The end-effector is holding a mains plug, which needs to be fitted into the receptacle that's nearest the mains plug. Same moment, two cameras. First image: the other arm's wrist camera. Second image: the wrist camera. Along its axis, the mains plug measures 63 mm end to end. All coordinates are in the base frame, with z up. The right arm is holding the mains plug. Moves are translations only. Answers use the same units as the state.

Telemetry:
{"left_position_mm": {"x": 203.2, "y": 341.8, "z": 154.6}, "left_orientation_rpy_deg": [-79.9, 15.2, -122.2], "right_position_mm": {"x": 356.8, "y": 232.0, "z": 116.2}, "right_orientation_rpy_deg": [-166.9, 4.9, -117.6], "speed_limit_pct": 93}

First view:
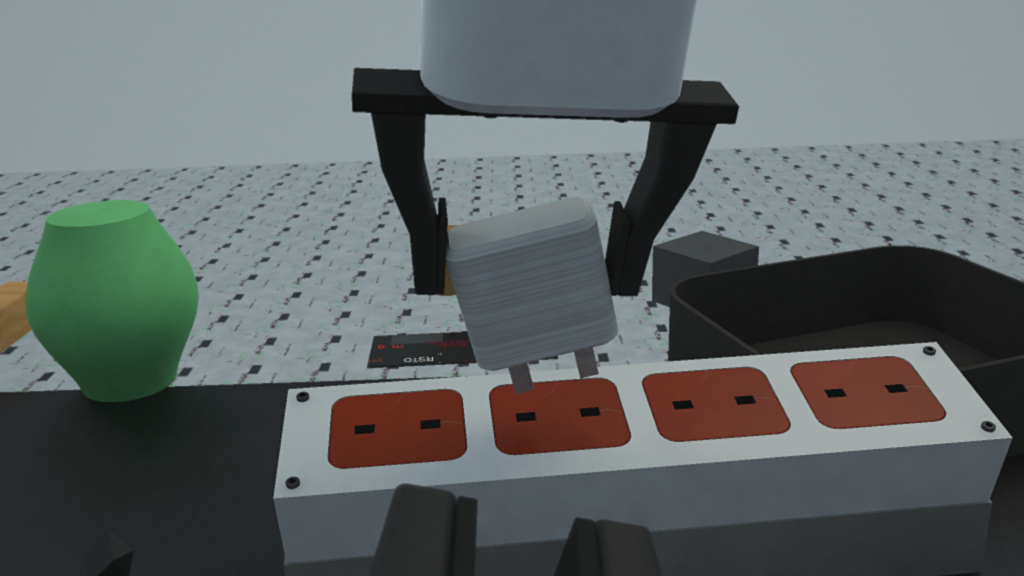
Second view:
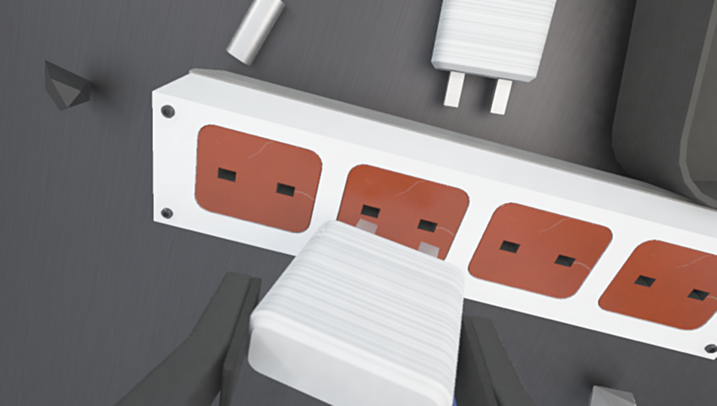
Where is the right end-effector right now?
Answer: {"x": 356.8, "y": 232.0, "z": 116.2}
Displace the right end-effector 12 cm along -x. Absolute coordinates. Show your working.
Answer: Now at {"x": 356.8, "y": 232.0, "z": 116.2}
Move by {"x": -120.0, "y": 0.0, "z": 0.0}
x: 356.8 - 120.0 = 236.8
y: 232.0 + 0.0 = 232.0
z: 116.2 + 0.0 = 116.2
=> {"x": 236.8, "y": 232.0, "z": 116.2}
